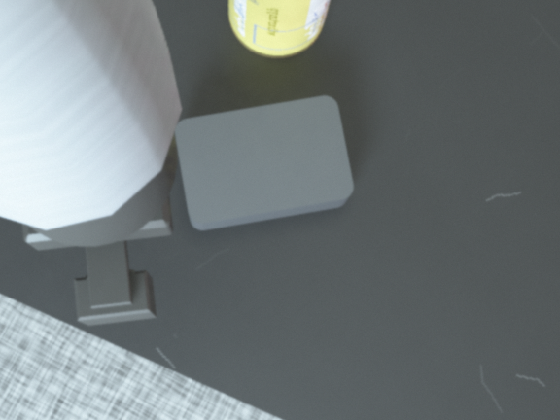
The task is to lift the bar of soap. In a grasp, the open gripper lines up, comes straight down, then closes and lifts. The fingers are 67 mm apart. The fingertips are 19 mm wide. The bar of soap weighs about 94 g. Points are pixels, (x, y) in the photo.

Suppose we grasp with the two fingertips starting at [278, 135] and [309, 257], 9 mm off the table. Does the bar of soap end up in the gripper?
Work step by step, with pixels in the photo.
Way in: a finger hits the bar of soap at [292, 123].
Answer: No
